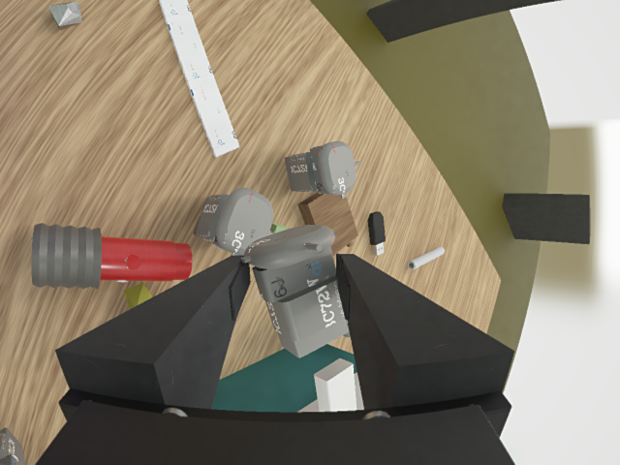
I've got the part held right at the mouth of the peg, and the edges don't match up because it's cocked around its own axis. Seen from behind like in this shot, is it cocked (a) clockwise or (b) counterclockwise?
a

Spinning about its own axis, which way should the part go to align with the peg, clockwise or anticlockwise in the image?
It should go anticlockwise.

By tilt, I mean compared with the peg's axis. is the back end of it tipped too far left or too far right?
left

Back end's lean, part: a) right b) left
b

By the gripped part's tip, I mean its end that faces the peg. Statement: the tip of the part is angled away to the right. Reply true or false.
true

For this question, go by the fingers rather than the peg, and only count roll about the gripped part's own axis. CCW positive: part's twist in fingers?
+30°

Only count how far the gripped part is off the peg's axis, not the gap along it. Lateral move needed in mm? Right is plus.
7.4 mm

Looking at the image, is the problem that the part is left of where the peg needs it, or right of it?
It's left of it.

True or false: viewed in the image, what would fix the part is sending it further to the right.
True

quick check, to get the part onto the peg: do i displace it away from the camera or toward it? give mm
away from the camera, 7.2 mm

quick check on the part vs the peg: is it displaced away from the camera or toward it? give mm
toward the camera, 7.2 mm

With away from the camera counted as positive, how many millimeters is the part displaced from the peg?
-7.2 mm
